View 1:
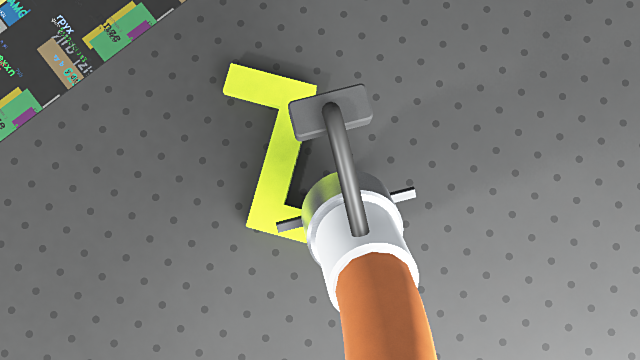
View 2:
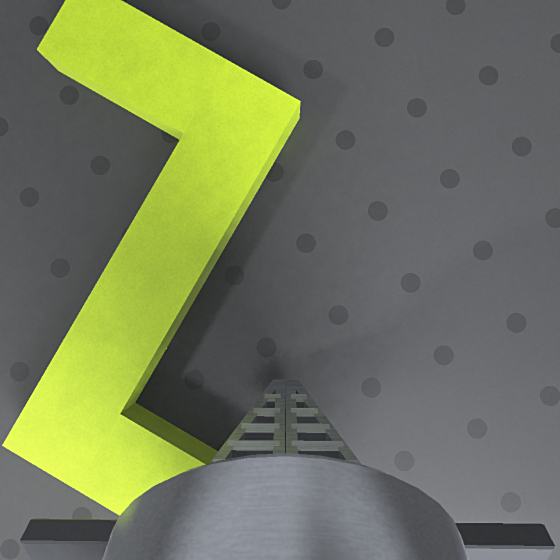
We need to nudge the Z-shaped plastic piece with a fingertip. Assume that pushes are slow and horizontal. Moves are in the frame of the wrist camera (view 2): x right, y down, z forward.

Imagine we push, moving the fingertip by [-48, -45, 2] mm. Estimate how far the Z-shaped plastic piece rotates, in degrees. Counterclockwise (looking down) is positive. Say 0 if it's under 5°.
0
